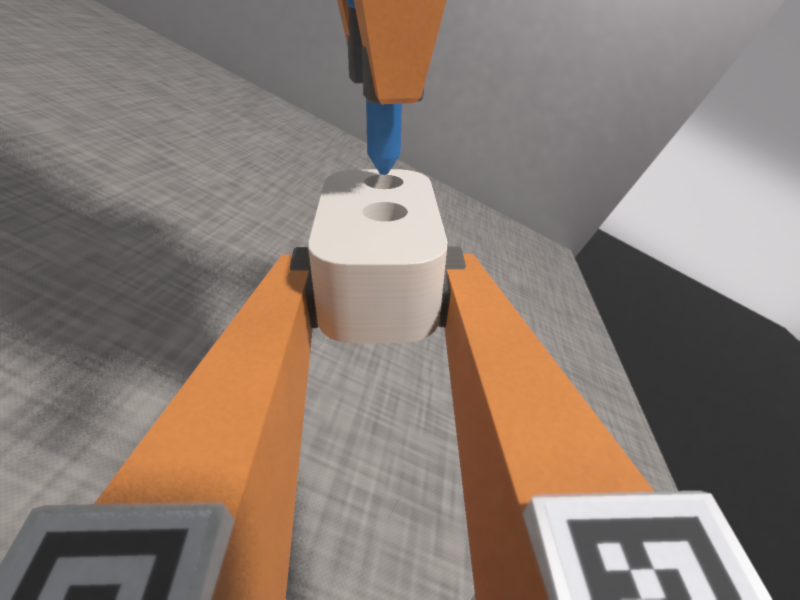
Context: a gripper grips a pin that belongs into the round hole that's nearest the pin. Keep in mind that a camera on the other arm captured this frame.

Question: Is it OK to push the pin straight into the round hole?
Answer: Yes. It's lined up and straight, so guide it straight in.
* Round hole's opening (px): (383,181)
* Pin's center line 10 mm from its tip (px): (384,127)
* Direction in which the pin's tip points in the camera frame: [-0.01, 0.80, 0.60]
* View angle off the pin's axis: 70°
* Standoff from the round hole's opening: 2.0 mm
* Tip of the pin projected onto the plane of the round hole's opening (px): (383,181)
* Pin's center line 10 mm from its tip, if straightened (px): (384,127)
